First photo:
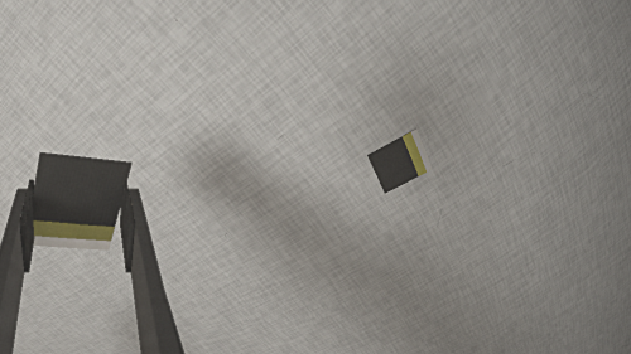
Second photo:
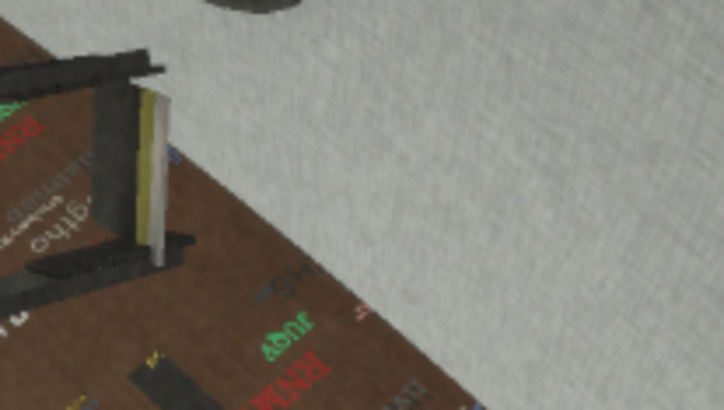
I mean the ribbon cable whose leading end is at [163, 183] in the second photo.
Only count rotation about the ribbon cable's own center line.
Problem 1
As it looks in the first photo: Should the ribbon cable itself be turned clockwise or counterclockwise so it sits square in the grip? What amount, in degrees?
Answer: 9 degrees clockwise

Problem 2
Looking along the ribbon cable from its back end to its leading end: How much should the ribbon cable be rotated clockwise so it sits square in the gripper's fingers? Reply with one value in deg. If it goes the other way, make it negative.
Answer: 9
